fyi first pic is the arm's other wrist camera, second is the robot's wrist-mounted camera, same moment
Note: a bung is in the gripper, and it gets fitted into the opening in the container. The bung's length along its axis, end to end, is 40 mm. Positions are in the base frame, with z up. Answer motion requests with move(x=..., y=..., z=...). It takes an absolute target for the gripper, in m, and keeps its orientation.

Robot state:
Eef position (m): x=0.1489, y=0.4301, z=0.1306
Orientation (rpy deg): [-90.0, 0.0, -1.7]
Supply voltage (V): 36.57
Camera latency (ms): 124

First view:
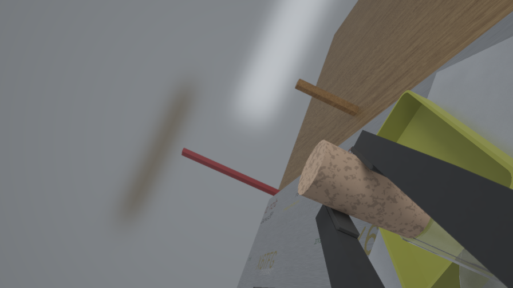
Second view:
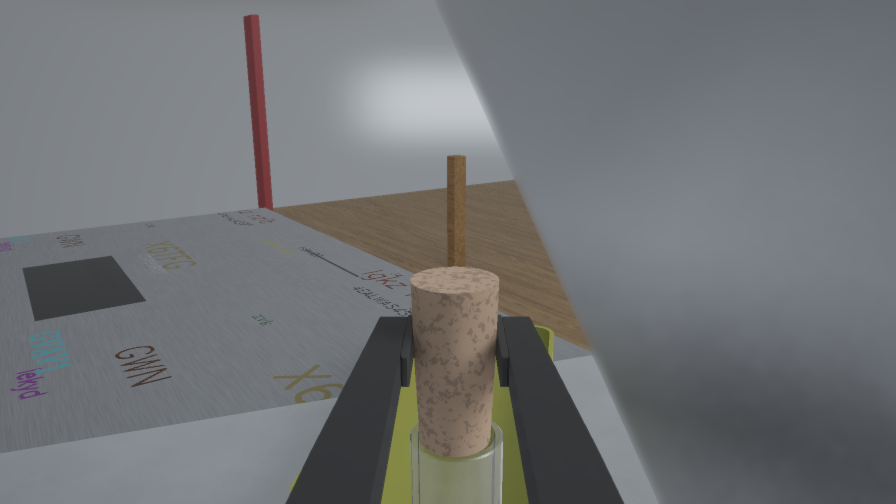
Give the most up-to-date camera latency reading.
124 ms

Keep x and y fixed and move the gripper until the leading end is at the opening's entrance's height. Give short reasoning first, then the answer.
Now at x=0.1489, y=0.4301, z=0.1306
Move by x=0.0000, y=0.0000, z=-0.0029
x: 0.1489 + 0.0000 = 0.1489
y: 0.4301 + 0.0000 = 0.4301
z: 0.1306 - 0.0029 = 0.1277
Answer: move(x=0.1489, y=0.4301, z=0.1277)

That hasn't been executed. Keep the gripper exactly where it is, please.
move(x=0.1489, y=0.4301, z=0.1306)
